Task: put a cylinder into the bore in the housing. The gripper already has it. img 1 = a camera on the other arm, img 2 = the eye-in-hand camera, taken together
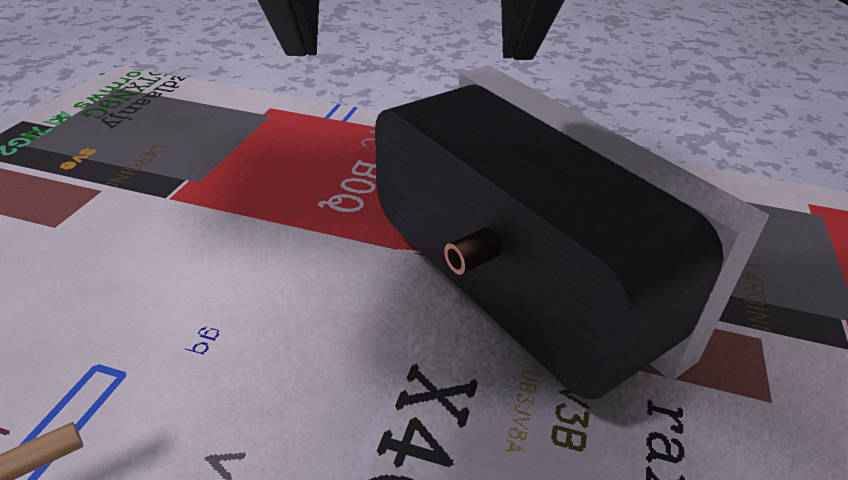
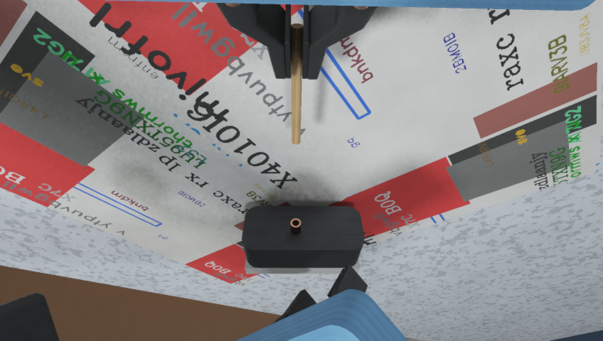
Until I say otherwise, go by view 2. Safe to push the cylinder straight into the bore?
Yes. It's lined up and straight, so push it straight in.
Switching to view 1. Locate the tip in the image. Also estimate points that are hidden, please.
(78, 434)
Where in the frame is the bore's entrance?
(454, 259)
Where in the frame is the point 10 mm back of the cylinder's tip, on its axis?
(16, 462)
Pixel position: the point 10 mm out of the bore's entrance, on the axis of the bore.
(421, 274)
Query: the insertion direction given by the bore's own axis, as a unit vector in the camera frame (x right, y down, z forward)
[0.81, -0.35, 0.47]
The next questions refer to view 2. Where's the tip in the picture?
(296, 141)
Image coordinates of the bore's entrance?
(295, 222)
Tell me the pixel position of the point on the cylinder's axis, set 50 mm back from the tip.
(296, 60)
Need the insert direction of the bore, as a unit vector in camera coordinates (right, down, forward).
[-0.02, 0.67, 0.74]
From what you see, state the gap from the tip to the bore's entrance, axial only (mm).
87.2 mm
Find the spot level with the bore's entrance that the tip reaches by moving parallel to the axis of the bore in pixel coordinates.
(295, 222)
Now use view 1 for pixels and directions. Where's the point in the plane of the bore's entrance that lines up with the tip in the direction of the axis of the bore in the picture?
(455, 259)
